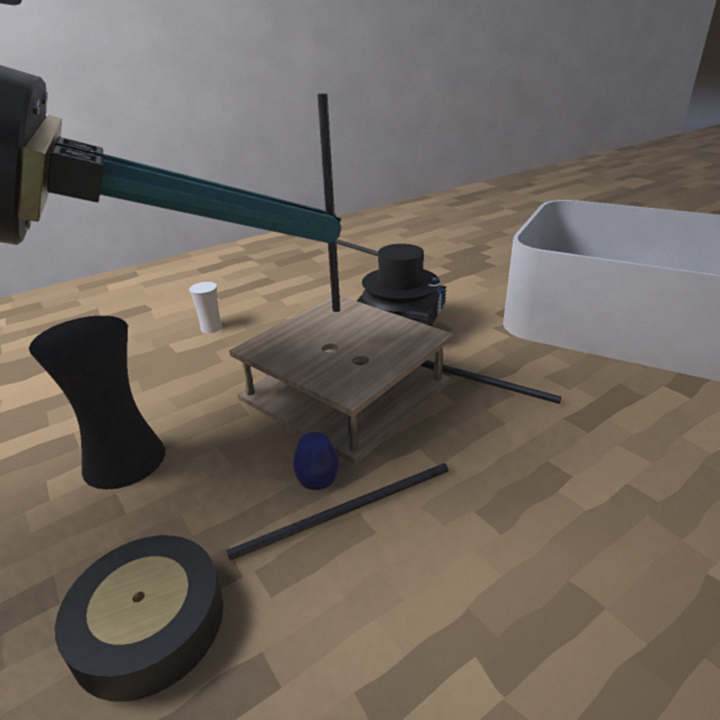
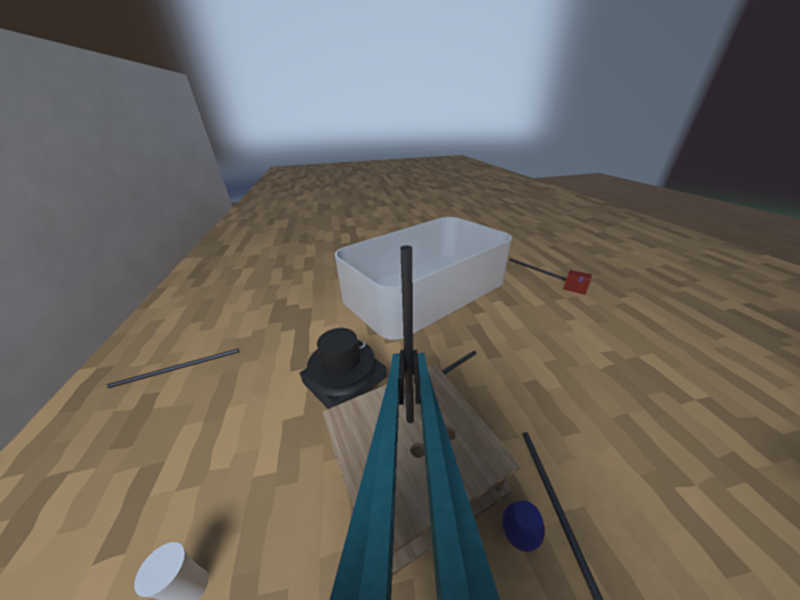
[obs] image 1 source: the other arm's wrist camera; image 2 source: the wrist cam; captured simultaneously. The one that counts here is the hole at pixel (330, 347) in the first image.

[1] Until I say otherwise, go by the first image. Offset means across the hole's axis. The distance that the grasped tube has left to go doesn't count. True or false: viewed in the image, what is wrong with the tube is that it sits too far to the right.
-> True

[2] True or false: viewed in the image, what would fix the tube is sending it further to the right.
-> False

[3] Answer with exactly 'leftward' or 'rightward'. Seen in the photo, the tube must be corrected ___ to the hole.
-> leftward

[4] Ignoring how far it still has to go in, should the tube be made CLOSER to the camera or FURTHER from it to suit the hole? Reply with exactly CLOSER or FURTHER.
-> CLOSER

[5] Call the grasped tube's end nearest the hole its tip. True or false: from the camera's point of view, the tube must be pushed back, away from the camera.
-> False

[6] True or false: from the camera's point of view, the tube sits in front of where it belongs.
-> False
